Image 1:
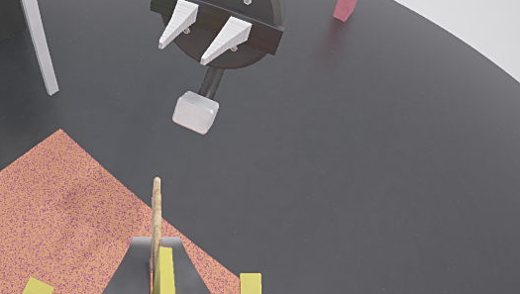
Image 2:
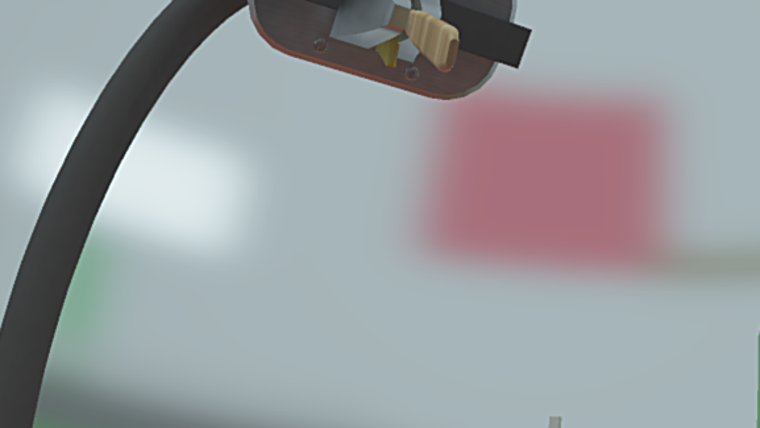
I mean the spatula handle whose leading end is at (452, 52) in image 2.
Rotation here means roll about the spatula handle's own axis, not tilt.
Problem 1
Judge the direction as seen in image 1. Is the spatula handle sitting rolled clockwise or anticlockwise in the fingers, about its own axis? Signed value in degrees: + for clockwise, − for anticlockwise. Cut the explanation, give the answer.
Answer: 8
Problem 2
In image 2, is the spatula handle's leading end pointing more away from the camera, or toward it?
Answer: Toward
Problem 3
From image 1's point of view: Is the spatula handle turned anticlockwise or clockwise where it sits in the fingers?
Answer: Clockwise
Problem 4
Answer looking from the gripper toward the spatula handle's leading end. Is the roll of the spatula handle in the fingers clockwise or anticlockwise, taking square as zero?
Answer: Clockwise
